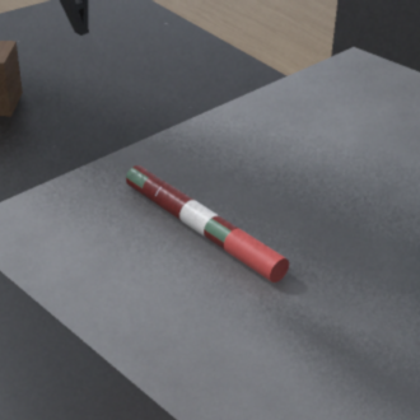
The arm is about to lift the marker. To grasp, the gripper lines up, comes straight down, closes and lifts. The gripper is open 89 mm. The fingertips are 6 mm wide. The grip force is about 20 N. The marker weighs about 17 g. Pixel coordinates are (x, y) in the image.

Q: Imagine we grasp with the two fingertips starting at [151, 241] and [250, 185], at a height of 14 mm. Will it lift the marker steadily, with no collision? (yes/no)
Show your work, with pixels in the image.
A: Way in: clear.
The fingers overlap it by 2 mm from their tips.
They meet a corner or a slope.
That's too steep for friction to hold.
Answer: no
